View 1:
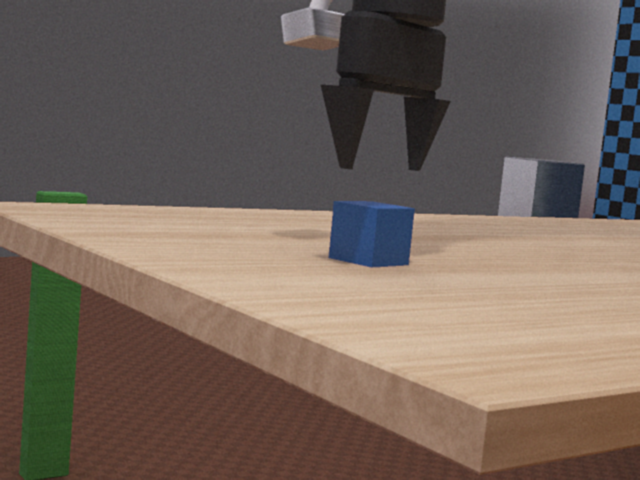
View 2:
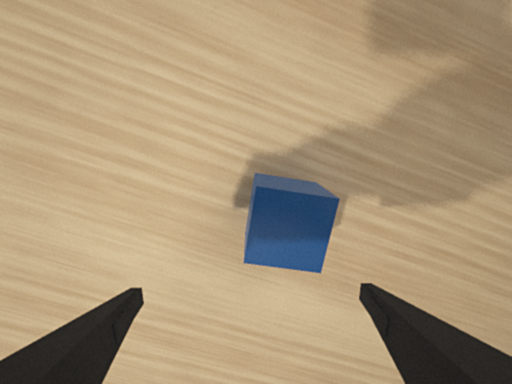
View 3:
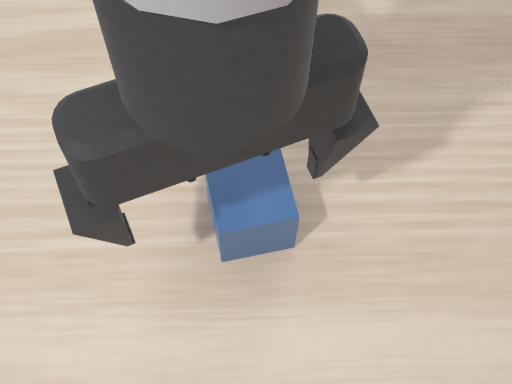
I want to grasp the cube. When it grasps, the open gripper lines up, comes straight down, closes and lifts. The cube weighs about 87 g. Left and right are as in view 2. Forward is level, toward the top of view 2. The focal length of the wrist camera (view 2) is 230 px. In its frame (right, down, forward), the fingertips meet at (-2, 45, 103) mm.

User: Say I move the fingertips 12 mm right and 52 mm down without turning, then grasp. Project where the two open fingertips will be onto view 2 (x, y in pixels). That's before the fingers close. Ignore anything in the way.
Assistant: (197, 242) and (341, 240)

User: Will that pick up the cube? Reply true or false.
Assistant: true

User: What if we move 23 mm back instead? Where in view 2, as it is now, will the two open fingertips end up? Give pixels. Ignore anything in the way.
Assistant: (149, 338) and (354, 333)
